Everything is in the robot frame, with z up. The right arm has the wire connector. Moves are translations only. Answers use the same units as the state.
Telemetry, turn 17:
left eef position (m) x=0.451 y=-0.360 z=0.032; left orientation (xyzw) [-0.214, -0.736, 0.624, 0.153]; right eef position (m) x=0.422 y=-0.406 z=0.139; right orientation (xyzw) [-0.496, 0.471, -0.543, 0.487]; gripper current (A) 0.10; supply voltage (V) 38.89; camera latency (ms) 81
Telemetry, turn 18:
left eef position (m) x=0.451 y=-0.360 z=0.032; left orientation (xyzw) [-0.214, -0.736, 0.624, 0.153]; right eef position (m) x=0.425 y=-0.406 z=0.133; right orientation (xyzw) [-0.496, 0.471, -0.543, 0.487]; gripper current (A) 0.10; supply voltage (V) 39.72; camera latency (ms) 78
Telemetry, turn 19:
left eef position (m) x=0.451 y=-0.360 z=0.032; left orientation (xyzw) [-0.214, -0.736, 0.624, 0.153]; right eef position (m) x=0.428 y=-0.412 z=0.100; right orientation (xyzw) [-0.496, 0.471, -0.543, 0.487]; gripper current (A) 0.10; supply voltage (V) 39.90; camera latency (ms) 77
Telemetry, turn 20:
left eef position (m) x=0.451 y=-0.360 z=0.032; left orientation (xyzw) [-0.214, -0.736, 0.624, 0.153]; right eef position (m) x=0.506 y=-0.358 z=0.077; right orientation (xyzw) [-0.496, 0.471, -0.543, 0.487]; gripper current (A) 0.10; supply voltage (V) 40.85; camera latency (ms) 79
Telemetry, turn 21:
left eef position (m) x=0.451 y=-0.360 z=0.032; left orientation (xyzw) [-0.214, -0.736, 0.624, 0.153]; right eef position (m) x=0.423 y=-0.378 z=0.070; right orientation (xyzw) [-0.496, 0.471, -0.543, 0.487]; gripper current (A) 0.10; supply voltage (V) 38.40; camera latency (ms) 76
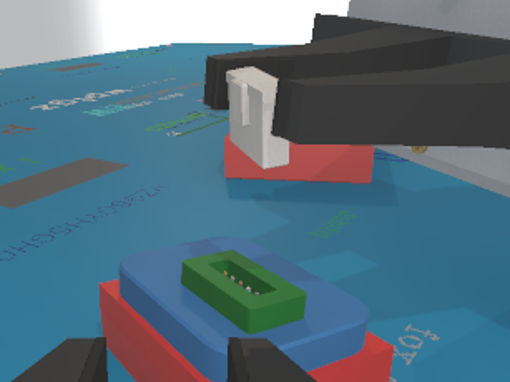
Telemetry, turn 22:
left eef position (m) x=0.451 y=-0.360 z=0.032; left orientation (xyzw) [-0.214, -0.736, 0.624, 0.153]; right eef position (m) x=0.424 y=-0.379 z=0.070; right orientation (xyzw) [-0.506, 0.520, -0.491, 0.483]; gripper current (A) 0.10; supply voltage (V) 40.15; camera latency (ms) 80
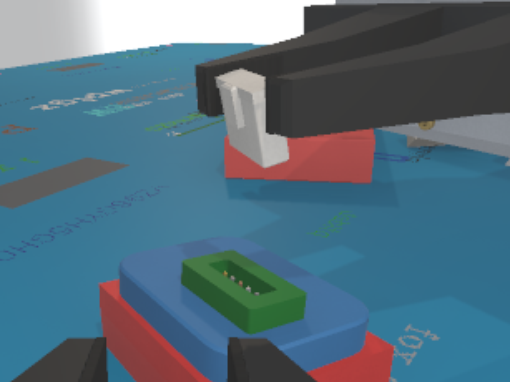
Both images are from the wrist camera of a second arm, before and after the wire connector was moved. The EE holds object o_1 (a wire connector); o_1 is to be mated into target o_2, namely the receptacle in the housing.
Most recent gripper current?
0.10 A
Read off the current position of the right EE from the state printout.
x=0.424 y=-0.379 z=0.070
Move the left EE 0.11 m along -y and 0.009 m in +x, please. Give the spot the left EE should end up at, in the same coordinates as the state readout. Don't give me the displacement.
x=0.460 y=-0.470 z=0.032
